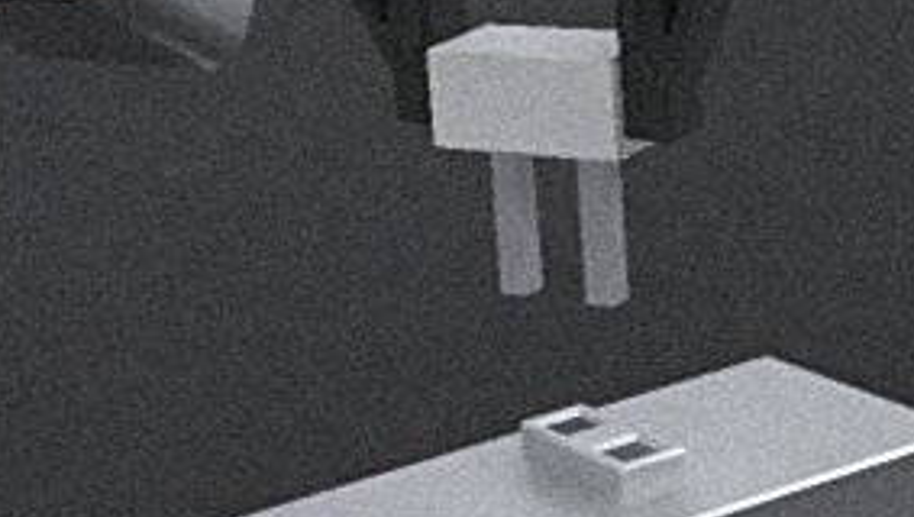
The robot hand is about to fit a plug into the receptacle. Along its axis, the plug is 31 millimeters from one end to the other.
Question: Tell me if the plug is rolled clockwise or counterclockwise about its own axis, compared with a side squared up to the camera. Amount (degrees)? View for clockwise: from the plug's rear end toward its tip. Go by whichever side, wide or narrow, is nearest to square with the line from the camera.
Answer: clockwise, 33°

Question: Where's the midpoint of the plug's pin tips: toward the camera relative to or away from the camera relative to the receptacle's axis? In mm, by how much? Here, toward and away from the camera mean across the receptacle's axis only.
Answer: toward, 2 mm

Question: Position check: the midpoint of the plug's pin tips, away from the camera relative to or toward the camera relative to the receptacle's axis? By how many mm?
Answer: toward, 2 mm

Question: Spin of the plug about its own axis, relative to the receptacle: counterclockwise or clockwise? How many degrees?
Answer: counterclockwise, 23°

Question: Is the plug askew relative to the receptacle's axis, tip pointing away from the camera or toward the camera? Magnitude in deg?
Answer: 0°

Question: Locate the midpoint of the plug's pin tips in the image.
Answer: (564, 295)

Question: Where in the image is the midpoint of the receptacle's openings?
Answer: (600, 434)

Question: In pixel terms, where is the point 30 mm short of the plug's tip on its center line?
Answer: (547, 53)

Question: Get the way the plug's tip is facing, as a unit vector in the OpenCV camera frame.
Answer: [0.12, 0.94, 0.33]

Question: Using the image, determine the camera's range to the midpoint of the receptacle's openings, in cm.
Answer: 33.9 cm

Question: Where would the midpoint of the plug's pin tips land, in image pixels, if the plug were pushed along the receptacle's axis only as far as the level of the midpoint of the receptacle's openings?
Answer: (574, 442)

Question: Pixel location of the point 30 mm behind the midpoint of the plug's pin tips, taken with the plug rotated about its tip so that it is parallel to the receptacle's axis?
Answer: (547, 53)
